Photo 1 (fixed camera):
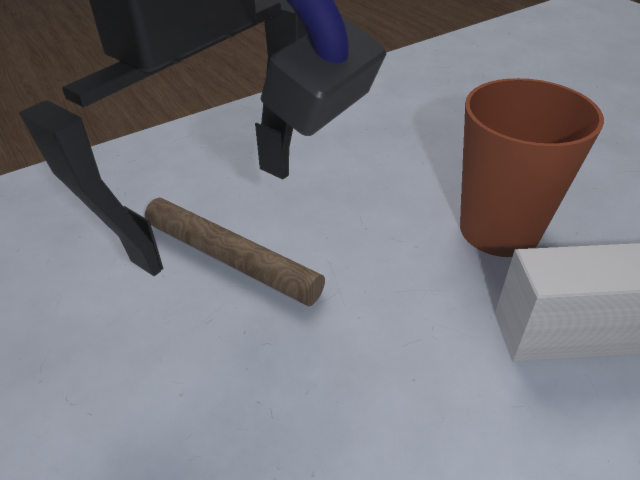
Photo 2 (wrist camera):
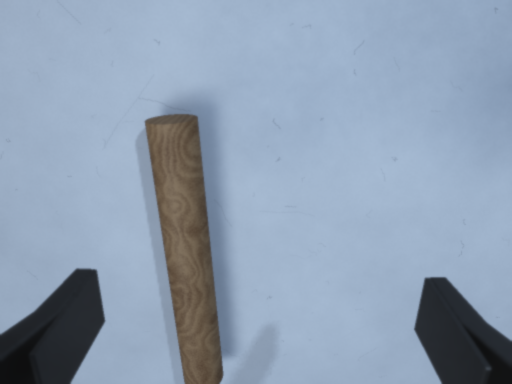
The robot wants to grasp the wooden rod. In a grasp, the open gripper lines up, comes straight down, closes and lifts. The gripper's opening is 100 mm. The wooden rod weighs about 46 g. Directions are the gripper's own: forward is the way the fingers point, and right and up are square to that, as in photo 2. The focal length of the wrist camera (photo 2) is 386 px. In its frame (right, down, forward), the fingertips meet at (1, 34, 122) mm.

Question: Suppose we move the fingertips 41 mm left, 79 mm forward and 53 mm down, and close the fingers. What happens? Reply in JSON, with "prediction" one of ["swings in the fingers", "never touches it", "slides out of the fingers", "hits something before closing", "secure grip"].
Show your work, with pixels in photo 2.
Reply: Open fingertips: (97, 284) and (276, 288)
Their height above the table: 13 mm
Way in: clear.
The fingers overlap it by 11 mm from their tips.
Width at the pads: 24 mm
Once gripped, the pads press on it about 5° from head-on.
Weight: about 46 g
Center of mass: (189, 265), 13 mm horizontally from the middle of where it's gripped
The pads can hold that.
Answer: {"prediction": "secure grip"}
